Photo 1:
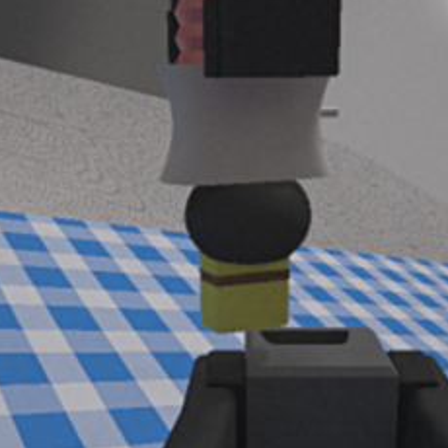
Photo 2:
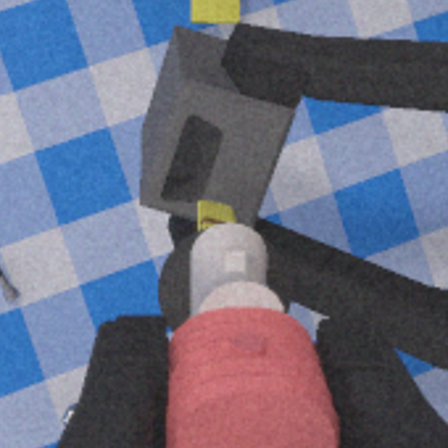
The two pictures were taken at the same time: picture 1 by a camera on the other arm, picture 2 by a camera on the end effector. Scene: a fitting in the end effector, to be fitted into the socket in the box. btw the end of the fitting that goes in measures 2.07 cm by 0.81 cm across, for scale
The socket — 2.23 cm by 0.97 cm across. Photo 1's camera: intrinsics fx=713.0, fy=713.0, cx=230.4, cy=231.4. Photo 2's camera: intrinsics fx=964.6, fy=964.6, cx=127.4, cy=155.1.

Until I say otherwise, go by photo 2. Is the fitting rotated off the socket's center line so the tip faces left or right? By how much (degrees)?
0 degrees
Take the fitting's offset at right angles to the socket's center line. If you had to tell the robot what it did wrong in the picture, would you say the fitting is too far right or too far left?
I'd say it's too far right.
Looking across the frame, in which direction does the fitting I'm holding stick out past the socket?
To the right.
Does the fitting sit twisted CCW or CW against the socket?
It sits twisted 18° CCW.
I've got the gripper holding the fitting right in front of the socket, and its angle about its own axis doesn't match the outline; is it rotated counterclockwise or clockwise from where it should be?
It's rotated 18° counterclockwise from where it should be.
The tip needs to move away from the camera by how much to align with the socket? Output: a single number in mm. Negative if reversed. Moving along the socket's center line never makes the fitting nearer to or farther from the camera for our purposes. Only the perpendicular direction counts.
-17
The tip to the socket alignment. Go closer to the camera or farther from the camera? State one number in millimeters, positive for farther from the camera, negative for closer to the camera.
-17
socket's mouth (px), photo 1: [305, 336]
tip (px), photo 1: [248, 324]
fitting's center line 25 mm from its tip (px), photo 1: [247, 216]
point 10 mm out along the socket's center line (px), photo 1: [306, 297]
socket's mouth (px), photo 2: [193, 162]
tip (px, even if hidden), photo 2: [215, 238]
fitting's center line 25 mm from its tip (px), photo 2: [224, 290]
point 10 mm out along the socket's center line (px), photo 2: [195, 177]
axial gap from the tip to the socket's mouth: 7 mm
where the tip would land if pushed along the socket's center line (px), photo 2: [213, 227]
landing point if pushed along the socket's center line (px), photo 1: [247, 352]
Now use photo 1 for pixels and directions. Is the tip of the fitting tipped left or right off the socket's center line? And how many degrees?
0 degrees
